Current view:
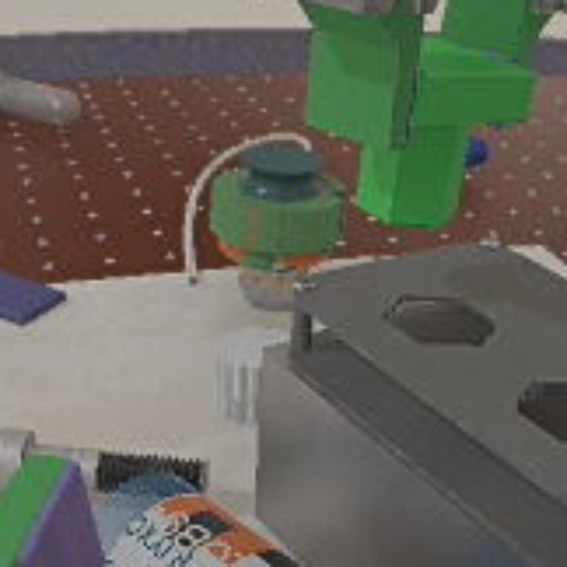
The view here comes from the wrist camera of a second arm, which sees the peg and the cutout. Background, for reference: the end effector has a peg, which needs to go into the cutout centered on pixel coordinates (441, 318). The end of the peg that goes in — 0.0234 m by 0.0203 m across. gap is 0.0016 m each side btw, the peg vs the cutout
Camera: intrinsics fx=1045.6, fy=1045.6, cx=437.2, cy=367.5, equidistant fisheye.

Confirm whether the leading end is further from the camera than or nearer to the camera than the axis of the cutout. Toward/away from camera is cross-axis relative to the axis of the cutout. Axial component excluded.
further

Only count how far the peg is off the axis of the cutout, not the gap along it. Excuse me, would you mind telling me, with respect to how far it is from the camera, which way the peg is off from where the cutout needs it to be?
Too far from the camera

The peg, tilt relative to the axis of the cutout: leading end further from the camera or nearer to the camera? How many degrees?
nearer, 2°

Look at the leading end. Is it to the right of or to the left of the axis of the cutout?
left

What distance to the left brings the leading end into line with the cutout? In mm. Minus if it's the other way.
-11.4

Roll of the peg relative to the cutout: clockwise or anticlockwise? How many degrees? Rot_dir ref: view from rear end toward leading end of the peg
anticlockwise, 2°

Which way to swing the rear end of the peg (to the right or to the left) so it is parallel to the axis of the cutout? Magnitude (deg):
left, 2°
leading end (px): (405, 212)
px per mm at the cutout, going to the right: 4.4
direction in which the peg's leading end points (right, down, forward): [-0.16, 0.87, 0.46]
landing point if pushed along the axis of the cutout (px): (395, 291)
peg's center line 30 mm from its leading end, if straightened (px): (421, 85)
